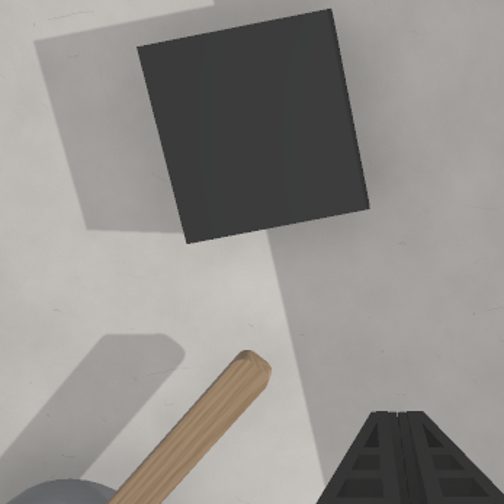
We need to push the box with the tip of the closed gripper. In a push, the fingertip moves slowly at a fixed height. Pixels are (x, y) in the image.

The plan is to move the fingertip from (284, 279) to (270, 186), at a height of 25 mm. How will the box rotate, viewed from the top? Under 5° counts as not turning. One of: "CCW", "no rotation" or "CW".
no rotation
